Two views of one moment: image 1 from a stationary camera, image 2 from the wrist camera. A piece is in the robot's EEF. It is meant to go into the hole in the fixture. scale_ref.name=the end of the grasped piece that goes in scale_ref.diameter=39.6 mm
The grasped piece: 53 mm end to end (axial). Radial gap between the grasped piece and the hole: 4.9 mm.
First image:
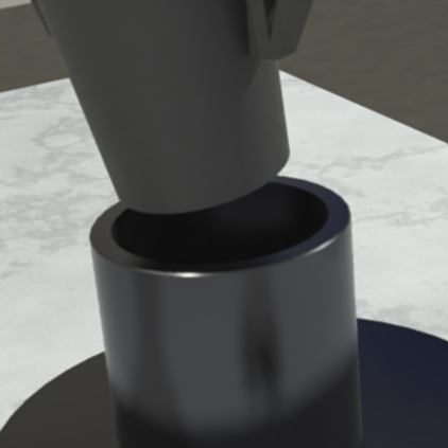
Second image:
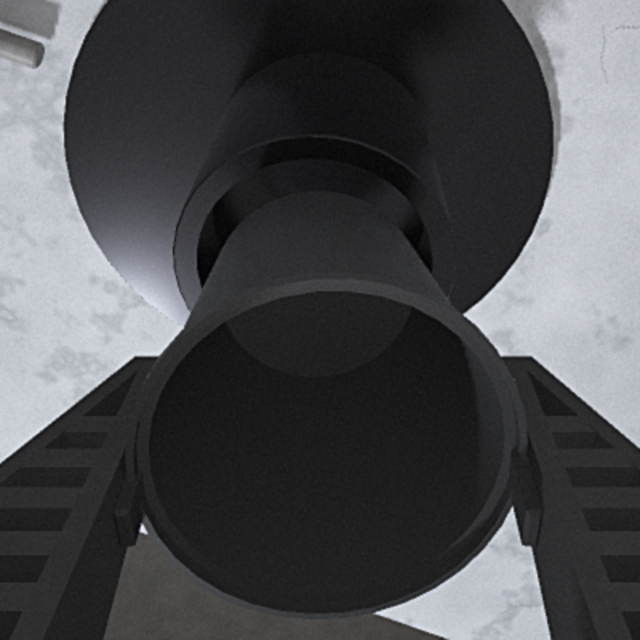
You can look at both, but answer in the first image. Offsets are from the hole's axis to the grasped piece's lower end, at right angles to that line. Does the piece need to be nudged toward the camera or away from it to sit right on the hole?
Away from it
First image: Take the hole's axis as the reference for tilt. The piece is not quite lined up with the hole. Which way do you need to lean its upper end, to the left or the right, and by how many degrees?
To the right, 9°
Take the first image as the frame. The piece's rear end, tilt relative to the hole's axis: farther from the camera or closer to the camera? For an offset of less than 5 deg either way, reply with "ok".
ok
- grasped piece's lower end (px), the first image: (202, 170)
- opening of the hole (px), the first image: (219, 219)
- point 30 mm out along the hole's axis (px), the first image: (207, 91)
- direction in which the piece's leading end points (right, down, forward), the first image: [0.24, 0.85, 0.47]
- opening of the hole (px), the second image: (314, 267)
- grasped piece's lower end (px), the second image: (317, 288)
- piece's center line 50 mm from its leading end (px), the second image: (329, 446)
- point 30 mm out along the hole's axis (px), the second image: (307, 356)
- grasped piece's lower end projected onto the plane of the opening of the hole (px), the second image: (319, 255)
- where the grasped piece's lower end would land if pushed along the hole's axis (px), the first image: (207, 223)
